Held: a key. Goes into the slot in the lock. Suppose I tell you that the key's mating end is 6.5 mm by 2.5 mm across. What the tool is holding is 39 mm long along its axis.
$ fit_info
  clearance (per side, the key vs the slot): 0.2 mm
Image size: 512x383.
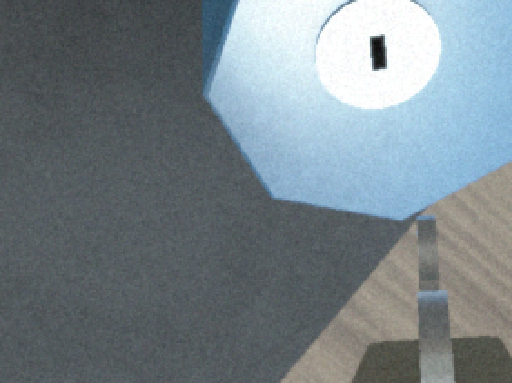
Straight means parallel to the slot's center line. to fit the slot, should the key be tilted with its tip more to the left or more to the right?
left

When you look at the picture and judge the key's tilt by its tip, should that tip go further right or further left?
The tip should go further left.

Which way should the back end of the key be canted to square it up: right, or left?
It should be canted right.
